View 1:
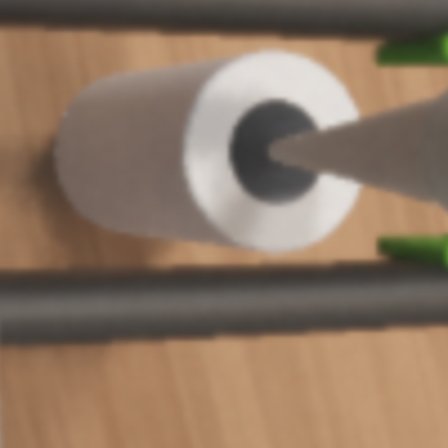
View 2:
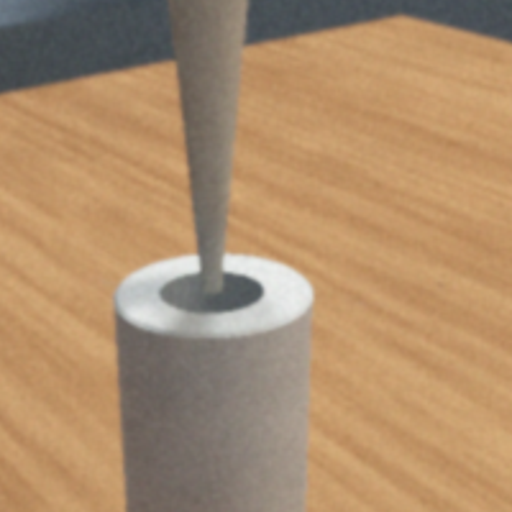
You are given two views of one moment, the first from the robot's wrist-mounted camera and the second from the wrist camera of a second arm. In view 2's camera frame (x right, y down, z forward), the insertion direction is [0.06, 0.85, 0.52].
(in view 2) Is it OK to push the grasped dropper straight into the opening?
Yes. It's lined up and straight, so slide it straight in.
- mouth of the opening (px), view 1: [277, 152]
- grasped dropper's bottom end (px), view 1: [277, 150]
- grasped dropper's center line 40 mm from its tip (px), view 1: [440, 151]
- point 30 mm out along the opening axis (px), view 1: [392, 150]
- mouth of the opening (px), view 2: [212, 291]
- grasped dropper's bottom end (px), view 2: [211, 289]
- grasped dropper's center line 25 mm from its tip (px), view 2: [208, 46]
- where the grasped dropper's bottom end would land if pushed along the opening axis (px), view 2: [211, 291]
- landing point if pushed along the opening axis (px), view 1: [277, 150]
